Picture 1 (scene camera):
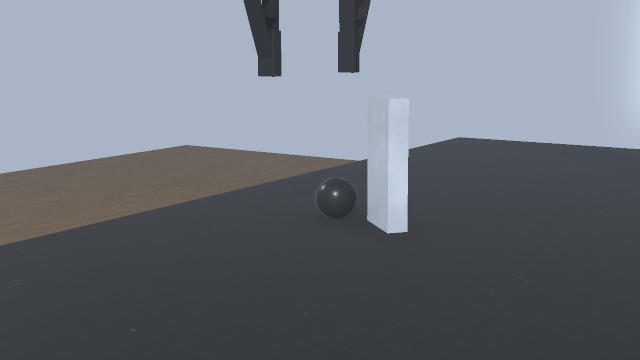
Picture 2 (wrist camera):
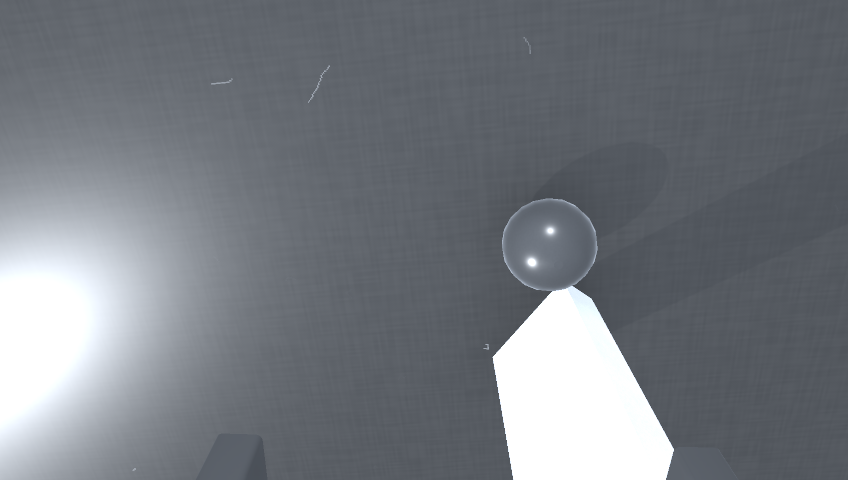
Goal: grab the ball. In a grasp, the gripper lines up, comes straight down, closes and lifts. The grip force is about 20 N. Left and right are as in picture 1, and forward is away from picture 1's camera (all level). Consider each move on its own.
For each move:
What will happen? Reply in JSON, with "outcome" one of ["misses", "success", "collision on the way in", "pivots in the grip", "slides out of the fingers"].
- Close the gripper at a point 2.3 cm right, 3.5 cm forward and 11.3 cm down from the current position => {"outcome": "success"}
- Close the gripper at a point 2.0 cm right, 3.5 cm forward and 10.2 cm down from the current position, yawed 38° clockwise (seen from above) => {"outcome": "slides out of the fingers"}
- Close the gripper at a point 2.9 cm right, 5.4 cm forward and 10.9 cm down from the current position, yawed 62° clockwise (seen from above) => {"outcome": "slides out of the fingers"}
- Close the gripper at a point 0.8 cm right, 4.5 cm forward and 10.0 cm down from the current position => {"outcome": "slides out of the fingers"}
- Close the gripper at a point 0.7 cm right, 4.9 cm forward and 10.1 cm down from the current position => {"outcome": "slides out of the fingers"}
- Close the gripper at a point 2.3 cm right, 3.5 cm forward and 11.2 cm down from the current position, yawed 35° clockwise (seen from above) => {"outcome": "success"}
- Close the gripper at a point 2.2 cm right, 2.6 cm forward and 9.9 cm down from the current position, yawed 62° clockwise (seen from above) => {"outcome": "collision on the way in"}
